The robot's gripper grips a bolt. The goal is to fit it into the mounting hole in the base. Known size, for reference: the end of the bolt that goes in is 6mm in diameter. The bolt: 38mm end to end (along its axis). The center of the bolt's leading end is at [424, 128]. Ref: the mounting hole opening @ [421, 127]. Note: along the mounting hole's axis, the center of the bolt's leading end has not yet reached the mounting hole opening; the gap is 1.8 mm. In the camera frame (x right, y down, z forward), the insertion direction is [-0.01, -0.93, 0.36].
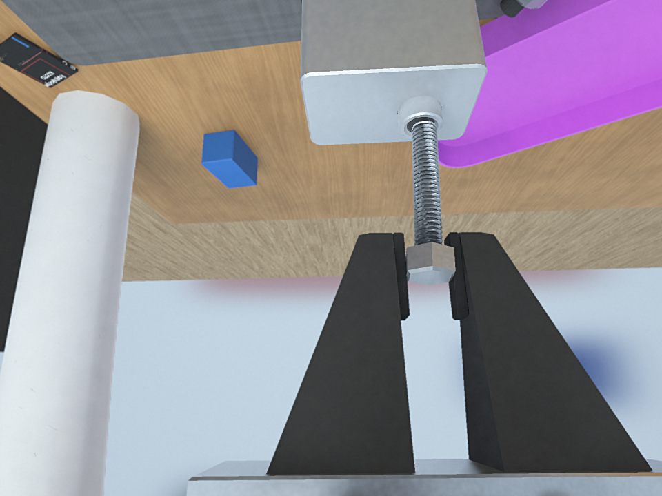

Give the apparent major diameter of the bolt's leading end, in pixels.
25 px

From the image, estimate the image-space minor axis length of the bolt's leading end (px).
15 px

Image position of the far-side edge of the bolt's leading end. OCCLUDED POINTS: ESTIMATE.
[424, 135]

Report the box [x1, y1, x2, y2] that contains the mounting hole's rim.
[406, 118, 435, 135]

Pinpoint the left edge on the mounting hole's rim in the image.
[406, 129]

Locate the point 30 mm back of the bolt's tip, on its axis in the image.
[428, 244]

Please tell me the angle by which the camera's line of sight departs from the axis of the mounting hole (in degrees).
55°

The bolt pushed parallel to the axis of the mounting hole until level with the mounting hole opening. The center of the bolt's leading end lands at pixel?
[423, 121]

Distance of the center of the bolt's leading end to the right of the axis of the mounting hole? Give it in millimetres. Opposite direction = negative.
1

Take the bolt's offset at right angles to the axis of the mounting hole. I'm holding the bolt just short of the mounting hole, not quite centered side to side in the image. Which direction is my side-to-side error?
Rightward.

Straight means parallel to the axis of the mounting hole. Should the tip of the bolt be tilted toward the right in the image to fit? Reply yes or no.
no

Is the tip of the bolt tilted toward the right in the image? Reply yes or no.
yes

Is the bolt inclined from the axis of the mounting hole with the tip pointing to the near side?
No

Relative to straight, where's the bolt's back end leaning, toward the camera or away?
It's leaning toward the camera.

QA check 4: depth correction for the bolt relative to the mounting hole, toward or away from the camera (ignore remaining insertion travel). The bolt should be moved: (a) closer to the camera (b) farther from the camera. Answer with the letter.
b

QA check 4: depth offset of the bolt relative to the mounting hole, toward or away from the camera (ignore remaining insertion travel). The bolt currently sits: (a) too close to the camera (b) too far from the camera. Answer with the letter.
a

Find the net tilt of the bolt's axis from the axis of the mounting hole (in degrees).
4°
